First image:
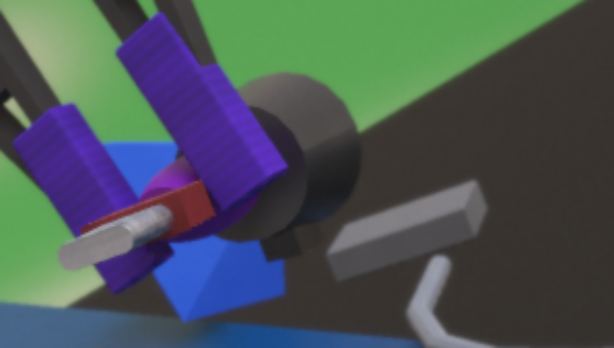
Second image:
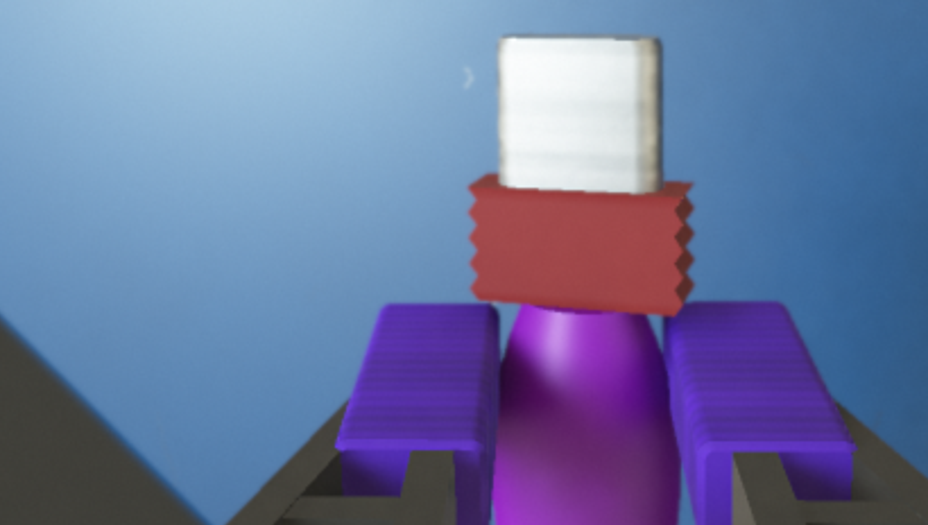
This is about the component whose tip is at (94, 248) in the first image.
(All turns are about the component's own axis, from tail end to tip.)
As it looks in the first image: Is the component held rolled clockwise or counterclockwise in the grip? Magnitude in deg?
15.3 deg clockwise
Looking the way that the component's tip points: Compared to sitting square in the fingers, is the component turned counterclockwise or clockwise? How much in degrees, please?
15.3 deg counterclockwise
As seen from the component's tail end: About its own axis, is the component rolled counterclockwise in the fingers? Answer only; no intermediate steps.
yes
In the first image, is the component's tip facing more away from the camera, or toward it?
toward
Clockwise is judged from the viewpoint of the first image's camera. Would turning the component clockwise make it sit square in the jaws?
no
